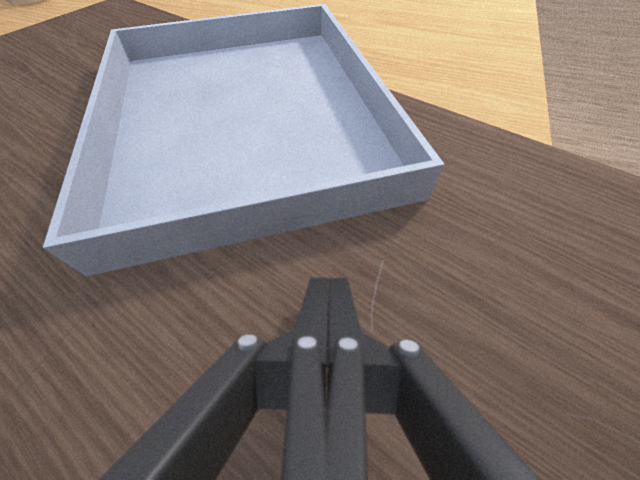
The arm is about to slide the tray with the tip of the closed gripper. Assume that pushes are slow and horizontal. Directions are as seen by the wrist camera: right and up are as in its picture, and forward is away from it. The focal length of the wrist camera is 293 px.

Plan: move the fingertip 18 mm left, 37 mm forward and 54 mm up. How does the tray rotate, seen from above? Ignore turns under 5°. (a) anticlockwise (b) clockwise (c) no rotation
c

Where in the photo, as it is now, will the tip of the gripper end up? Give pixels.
(292, 181)
